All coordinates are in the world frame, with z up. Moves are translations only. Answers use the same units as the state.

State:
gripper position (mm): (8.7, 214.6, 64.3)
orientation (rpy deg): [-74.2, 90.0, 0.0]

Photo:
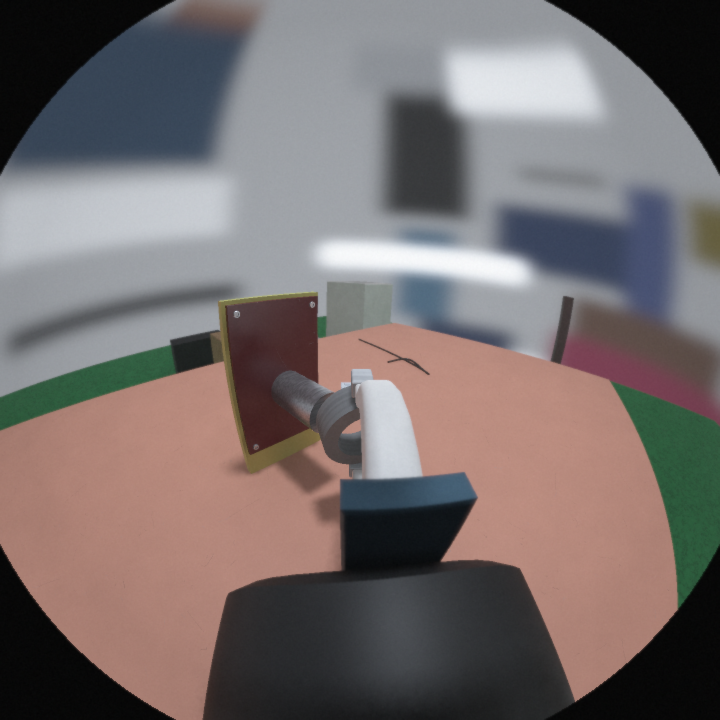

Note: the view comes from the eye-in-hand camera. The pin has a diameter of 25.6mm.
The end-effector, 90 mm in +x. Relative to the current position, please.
(90.0, 0.0, 0.0)
